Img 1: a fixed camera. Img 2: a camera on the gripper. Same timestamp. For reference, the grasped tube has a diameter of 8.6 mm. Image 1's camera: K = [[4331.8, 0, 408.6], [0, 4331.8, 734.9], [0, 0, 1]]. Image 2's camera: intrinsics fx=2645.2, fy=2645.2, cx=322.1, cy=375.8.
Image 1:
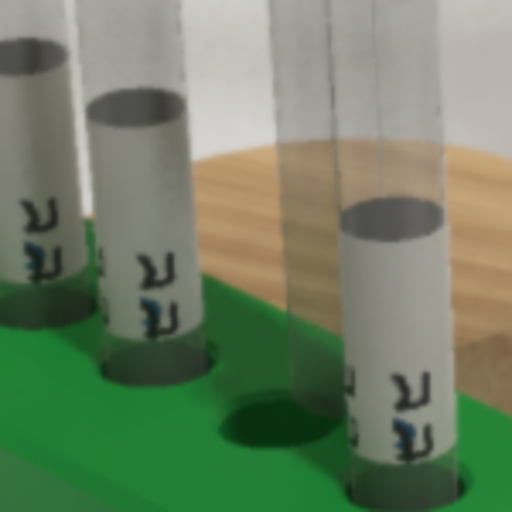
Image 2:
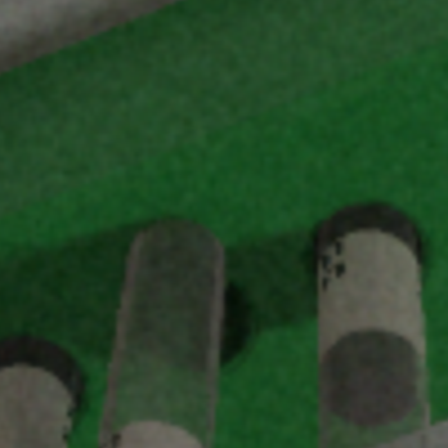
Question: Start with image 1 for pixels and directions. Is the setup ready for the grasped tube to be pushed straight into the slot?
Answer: Not yet. Shift the grasped tube 6 mm left and 3 mm toward the camera. Then push it straight in.
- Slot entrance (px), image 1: [276, 418]
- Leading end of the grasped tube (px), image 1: [343, 396]
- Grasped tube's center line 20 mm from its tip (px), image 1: [331, 179]
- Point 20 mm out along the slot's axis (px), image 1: [262, 200]
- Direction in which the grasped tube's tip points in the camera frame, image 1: [0.04, 0.86, 0.51]
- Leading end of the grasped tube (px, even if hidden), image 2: [177, 260]
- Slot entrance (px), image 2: [195, 325]
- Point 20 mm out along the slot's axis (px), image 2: [185, 429]
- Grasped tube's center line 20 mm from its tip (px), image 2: [165, 360]
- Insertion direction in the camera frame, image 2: [0.00, -0.44, 0.90]
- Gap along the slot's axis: 0 mm
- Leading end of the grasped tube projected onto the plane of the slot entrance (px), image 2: [178, 259]
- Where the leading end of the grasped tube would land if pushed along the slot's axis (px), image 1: [343, 398]
